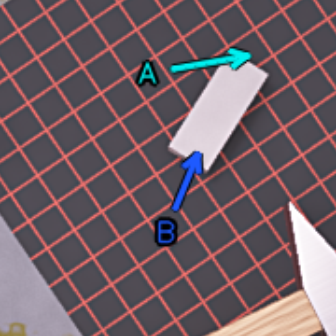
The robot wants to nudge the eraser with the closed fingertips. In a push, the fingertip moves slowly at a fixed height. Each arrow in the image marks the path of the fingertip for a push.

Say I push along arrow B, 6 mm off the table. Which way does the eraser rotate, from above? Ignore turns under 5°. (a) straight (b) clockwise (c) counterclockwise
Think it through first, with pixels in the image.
The push goes from [175, 208] to [197, 155].
In the image, it goes mostly up.
The center of mass is at [217, 112].
The push's line passes through the center of mass.
Pushing up, through the center of mass, slides it with almost no turn.
Answer: a
